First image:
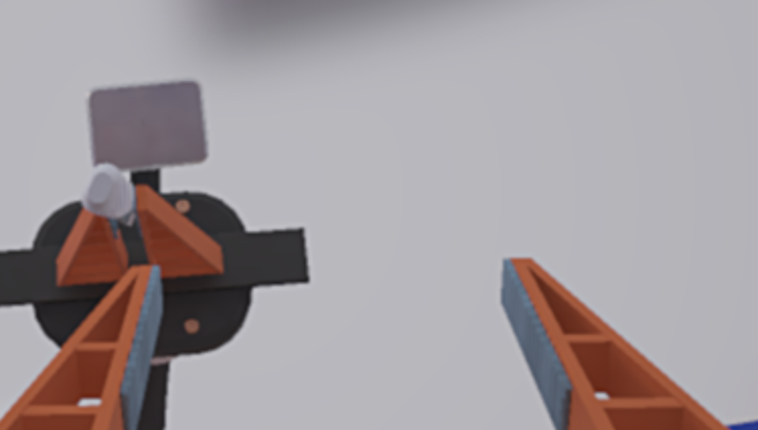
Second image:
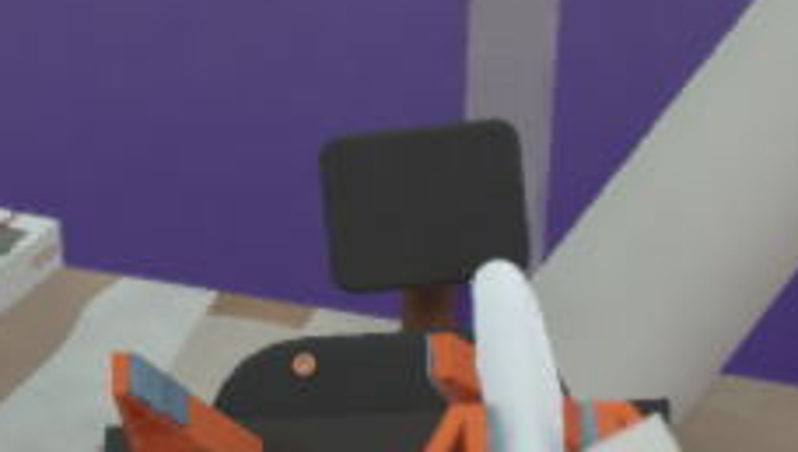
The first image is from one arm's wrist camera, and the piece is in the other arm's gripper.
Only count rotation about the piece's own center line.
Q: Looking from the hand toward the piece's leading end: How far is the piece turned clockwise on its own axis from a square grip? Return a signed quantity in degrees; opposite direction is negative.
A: -28
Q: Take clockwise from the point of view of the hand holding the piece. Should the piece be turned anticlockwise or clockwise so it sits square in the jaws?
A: Clockwise
